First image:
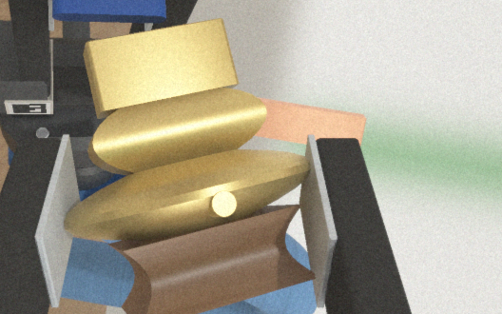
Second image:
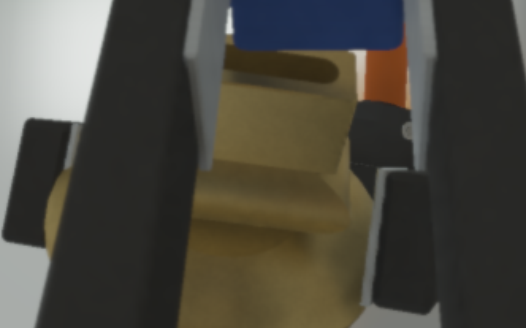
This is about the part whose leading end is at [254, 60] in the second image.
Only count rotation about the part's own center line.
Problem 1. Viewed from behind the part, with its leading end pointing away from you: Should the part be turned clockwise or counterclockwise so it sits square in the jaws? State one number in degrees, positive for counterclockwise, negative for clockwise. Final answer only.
14
